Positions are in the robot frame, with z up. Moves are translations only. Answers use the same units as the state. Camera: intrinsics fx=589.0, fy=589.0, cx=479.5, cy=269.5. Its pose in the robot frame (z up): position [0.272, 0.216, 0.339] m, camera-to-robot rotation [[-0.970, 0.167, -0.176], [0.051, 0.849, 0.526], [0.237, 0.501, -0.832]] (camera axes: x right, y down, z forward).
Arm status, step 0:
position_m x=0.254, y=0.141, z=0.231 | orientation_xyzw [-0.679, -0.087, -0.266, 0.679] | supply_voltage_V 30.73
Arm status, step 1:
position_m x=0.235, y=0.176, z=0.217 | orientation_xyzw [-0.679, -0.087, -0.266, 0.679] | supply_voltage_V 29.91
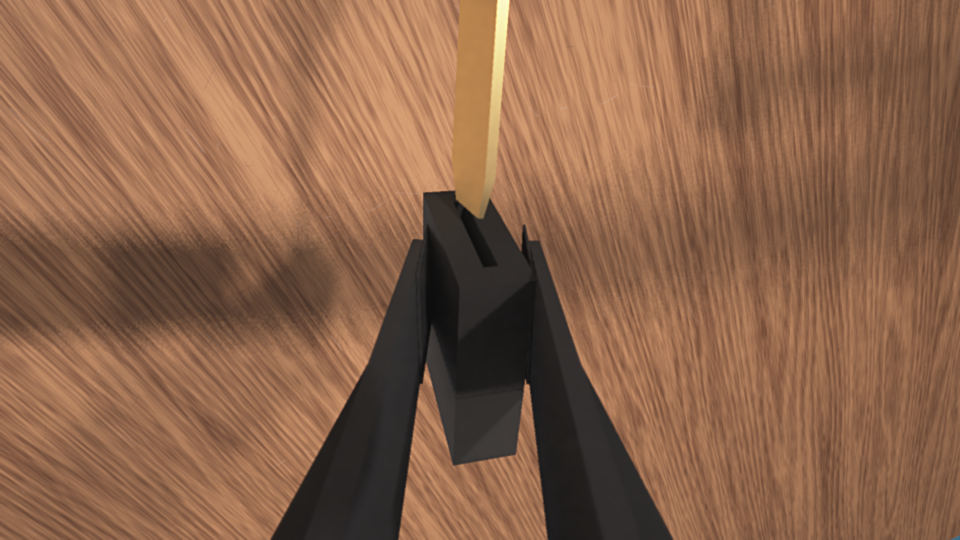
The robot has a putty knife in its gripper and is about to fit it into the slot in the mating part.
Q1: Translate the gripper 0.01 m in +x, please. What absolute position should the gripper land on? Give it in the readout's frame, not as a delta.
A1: x=0.245, y=0.176, z=0.217
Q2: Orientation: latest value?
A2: [-0.679, -0.087, -0.266, 0.679]
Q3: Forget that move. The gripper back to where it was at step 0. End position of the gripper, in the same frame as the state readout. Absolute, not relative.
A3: x=0.254, y=0.141, z=0.231
